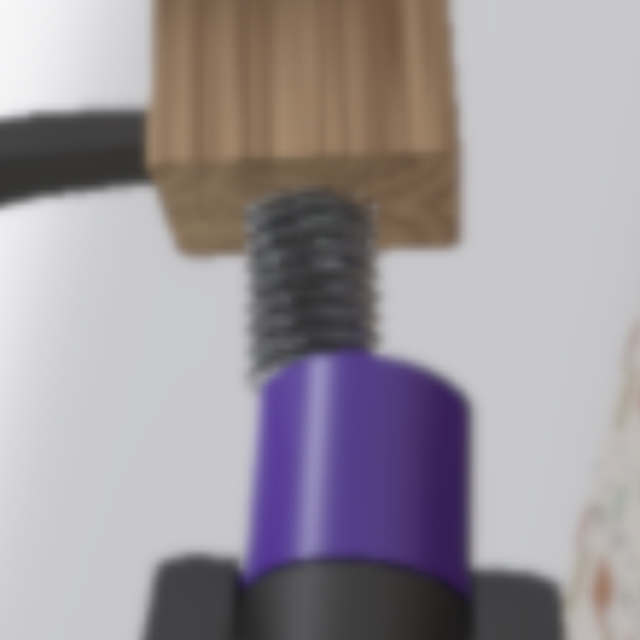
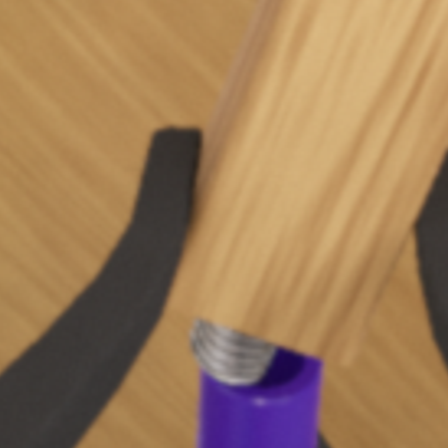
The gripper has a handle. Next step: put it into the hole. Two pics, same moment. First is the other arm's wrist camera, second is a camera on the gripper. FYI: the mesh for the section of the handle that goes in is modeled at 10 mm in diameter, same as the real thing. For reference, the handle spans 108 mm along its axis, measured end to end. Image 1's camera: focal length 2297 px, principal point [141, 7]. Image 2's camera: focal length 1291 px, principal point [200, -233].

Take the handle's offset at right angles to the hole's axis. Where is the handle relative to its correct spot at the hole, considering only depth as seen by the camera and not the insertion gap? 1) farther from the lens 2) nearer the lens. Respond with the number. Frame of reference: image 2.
2

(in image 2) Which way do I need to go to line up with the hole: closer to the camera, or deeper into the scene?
Deeper into the scene.

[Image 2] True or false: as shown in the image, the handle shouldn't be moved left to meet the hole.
True

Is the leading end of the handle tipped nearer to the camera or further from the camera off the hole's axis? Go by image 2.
further
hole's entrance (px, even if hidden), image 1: [365, 406]
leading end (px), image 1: [316, 391]
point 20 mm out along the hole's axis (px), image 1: [377, 166]
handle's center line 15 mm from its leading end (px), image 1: [310, 190]
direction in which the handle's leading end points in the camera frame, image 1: [-0.01, 0.91, -0.41]
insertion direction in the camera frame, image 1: [-0.10, 0.77, -0.63]
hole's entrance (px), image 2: [262, 355]
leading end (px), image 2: [227, 351]
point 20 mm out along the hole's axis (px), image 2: [271, 212]
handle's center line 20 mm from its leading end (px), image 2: [282, 222]
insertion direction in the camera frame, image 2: [-0.04, 0.96, 0.29]
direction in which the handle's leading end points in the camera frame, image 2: [-0.30, 0.88, 0.37]
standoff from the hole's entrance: 3.3 mm
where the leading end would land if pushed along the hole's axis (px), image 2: [226, 374]
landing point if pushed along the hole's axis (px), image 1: [313, 433]
